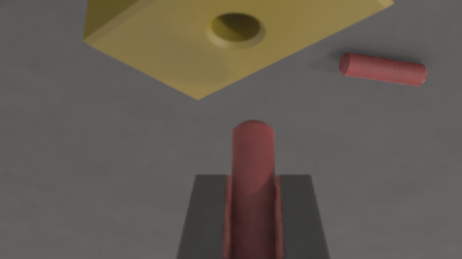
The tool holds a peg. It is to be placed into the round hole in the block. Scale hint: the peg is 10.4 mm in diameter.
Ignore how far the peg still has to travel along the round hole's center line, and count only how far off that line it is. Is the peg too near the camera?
No
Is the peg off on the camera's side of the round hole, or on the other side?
the other side
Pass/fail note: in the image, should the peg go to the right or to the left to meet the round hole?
To the left
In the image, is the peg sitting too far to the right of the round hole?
Yes
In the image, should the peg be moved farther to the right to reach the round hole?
No
